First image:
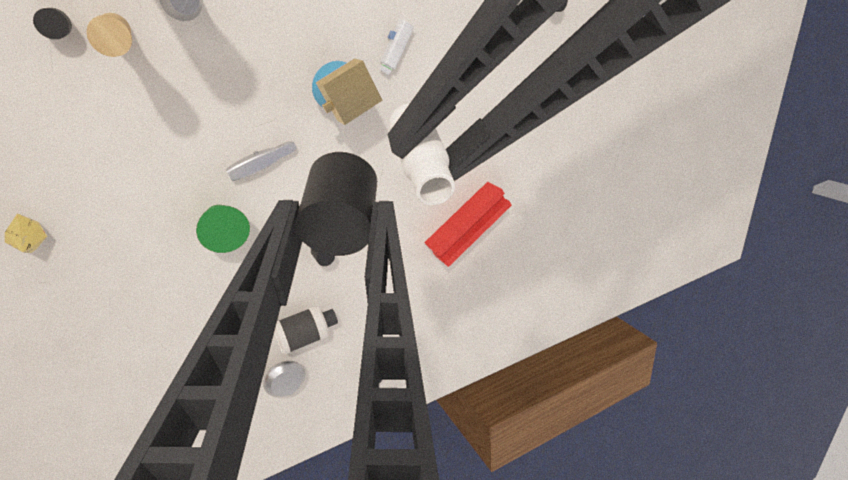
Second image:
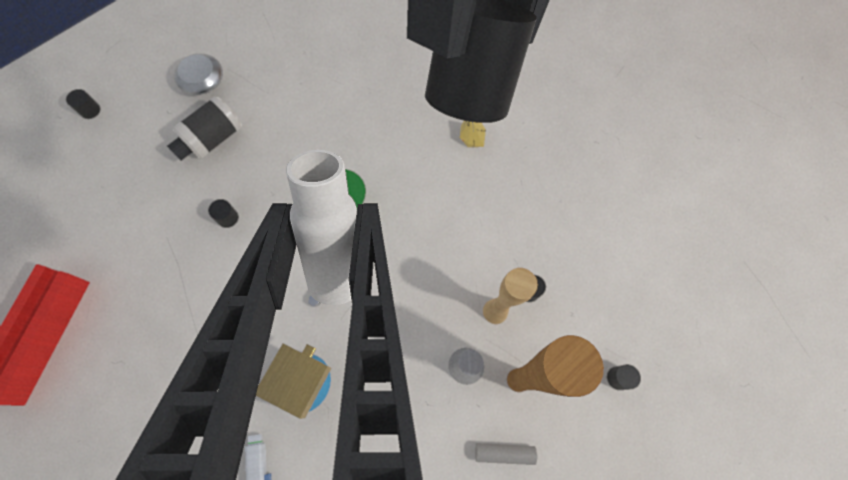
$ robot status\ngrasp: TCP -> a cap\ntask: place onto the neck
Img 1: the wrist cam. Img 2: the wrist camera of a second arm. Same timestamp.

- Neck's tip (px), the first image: (436, 190)
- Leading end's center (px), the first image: (343, 179)
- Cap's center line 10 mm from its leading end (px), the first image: (338, 204)
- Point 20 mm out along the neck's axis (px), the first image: (453, 235)
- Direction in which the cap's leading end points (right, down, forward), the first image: [0.01, -0.71, 0.71]
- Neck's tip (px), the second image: (315, 166)
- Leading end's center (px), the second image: (466, 104)
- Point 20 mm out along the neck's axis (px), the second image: (299, 78)
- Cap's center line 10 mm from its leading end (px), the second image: (478, 55)
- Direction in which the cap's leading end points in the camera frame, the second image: [-0.18, 0.78, 0.61]
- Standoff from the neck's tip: 11 mm
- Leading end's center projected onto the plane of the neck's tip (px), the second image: (462, 146)
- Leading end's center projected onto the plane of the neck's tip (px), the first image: (339, 155)

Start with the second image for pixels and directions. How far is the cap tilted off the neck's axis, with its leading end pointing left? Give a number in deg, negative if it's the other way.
10

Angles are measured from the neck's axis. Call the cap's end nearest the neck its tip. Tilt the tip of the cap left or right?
Right

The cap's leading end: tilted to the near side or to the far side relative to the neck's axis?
Near side

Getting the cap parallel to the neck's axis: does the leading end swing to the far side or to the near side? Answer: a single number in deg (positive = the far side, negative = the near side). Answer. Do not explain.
9

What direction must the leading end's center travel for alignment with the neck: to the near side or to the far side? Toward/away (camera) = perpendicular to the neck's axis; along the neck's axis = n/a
Near side

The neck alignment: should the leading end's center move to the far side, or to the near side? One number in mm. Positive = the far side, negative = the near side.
-5
